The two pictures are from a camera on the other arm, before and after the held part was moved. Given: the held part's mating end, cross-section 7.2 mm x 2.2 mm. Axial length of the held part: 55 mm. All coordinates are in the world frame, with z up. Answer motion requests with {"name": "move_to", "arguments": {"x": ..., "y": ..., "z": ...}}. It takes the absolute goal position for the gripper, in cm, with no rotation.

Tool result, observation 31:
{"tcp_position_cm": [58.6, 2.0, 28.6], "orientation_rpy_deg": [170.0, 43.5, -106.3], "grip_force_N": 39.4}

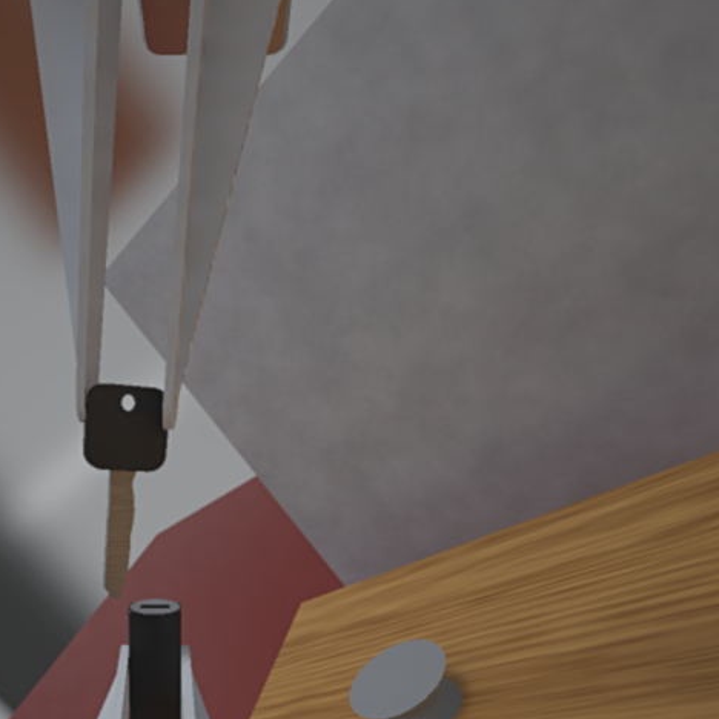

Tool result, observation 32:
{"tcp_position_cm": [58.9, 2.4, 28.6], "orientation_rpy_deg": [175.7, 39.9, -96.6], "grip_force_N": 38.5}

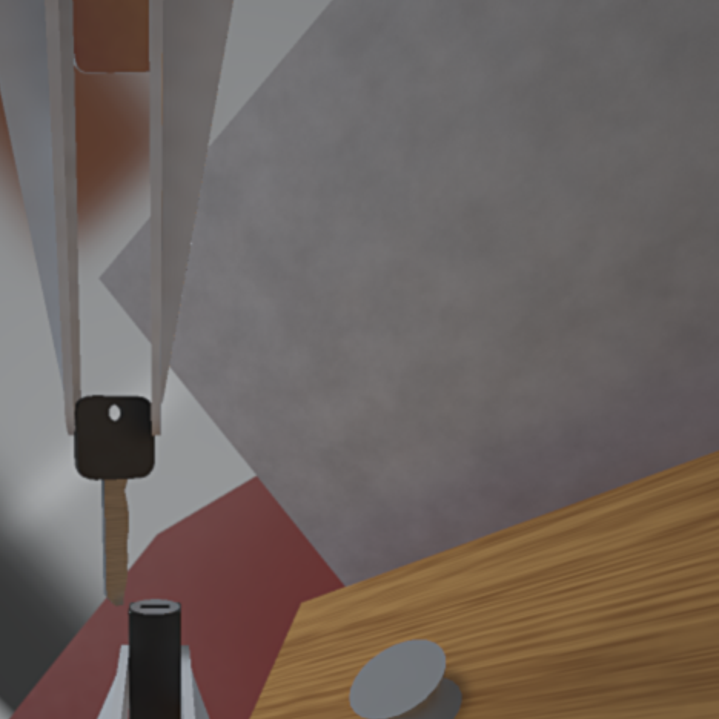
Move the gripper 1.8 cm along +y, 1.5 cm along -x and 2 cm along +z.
{"name": "move_to", "arguments": {"x": 57.4, "y": 4.2, "z": 30.6}}
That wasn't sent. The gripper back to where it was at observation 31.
{"name": "move_to", "arguments": {"x": 58.6, "y": 2.0, "z": 28.6}}
